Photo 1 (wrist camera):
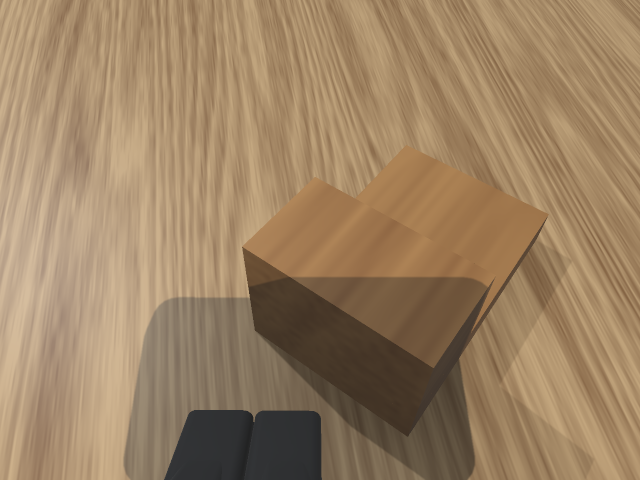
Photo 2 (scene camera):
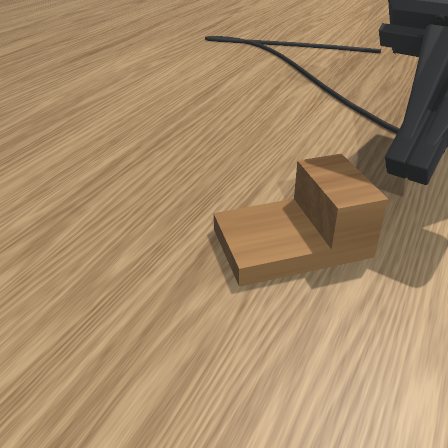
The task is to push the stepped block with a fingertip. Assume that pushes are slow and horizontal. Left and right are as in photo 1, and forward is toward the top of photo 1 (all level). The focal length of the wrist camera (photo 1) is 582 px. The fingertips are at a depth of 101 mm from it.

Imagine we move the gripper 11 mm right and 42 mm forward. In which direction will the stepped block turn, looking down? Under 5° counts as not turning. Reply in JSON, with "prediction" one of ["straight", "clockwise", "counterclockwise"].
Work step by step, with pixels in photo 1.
The push goes from [255, 455] to [318, 261].
In photo 1, it goes mostly up.
The center of mass is at [390, 278]. Projected to the push's height, it's at [397, 240].
The push's line passes left of the center of mass.
Pushing up, left of the center of mass, turns it clockwise.
Answer: {"prediction": "clockwise"}
